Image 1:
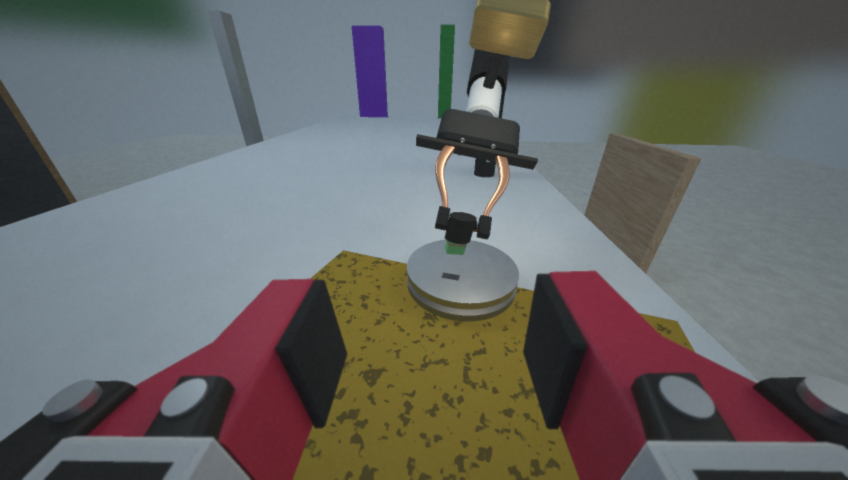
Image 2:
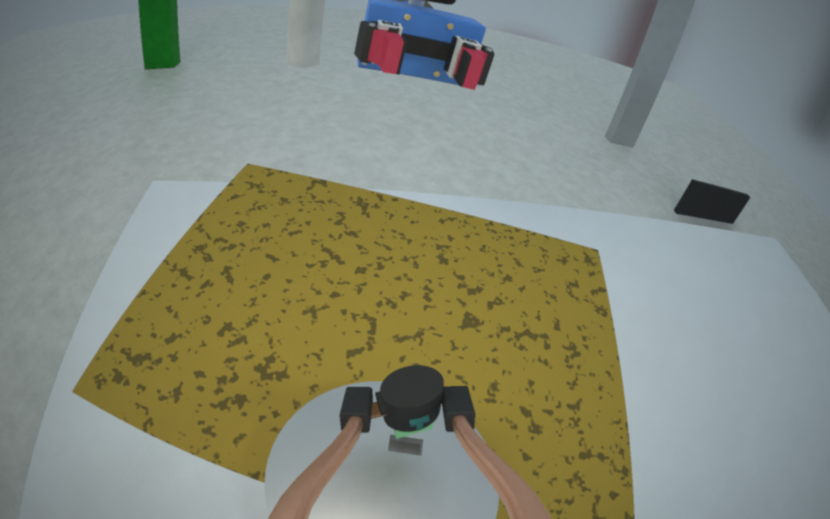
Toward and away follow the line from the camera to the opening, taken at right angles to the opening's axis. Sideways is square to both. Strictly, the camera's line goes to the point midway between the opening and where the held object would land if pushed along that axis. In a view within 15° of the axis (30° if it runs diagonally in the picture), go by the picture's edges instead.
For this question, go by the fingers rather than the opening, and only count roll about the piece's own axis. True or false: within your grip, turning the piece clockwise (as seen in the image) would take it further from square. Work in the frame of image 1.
False

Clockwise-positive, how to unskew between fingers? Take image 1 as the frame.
+17°

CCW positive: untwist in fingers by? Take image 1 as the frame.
-17°

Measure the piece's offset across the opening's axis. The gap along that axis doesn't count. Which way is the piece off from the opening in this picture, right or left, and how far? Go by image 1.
Right, 1.6 mm

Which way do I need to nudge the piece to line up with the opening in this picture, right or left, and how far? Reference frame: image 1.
Left, 1.6 mm

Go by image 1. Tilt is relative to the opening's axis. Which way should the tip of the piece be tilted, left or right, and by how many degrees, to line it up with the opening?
Right, 9 degrees

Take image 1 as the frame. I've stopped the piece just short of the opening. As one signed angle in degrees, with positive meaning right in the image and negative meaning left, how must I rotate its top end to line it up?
-9°

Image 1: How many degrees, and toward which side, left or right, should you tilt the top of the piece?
9 degrees, left

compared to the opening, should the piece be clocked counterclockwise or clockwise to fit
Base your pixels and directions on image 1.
clockwise

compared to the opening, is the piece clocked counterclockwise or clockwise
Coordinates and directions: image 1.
counterclockwise

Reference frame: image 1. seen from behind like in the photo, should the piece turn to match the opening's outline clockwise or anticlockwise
clockwise
